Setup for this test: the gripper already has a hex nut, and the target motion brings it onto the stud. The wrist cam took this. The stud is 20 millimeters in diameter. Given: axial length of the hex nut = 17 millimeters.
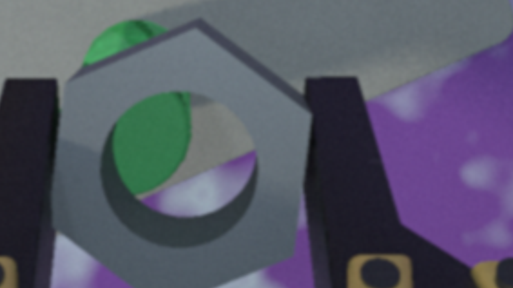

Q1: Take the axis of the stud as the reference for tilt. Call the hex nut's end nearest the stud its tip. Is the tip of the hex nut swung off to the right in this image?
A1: Yes.

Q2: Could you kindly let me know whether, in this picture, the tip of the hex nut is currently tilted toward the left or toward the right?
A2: The tip is tilted toward the right.

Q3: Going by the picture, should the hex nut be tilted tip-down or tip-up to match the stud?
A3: tip-up

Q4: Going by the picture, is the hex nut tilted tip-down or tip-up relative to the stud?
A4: tip-down

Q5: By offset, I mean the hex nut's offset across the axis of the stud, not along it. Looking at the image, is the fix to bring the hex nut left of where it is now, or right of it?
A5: The fix is to bring it left.

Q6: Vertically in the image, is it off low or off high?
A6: Low
